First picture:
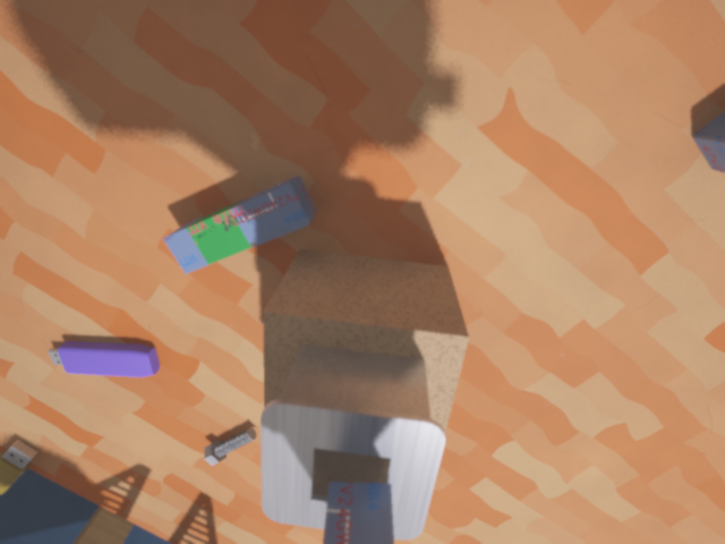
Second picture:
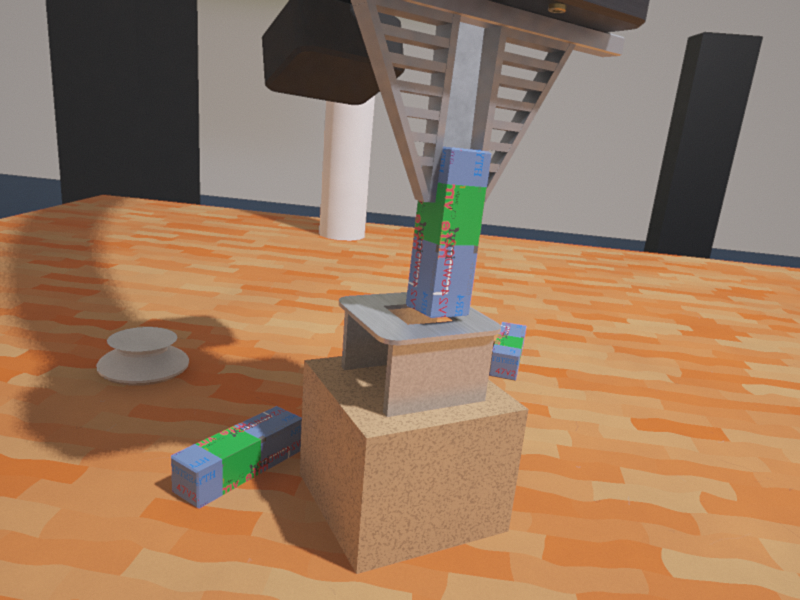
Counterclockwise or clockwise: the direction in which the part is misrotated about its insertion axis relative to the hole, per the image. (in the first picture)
counterclockwise
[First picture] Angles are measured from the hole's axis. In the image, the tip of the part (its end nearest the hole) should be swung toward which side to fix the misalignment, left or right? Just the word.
right
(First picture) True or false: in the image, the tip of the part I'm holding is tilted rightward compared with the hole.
False
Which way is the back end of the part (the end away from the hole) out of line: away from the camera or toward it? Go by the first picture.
Toward it
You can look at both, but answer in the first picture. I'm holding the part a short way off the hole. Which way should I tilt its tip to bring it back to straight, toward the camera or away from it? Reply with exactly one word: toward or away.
toward
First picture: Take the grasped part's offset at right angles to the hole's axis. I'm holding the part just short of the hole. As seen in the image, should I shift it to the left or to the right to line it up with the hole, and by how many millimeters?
To the left, 3.1 mm
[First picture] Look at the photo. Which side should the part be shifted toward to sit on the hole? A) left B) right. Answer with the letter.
A
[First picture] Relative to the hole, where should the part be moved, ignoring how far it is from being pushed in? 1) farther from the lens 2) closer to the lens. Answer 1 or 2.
2
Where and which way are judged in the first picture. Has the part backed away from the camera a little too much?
Yes
